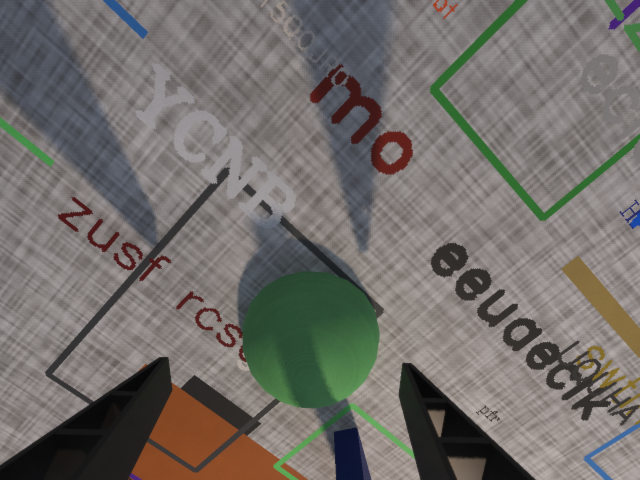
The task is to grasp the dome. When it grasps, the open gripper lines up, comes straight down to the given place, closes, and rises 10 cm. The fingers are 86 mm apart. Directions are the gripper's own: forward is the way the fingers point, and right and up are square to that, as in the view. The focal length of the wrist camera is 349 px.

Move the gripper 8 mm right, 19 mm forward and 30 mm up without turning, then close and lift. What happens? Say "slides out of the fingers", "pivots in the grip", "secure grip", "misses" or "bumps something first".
misses

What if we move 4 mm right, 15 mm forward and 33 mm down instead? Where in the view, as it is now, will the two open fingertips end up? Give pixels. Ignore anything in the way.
(200, 413) and (394, 417)
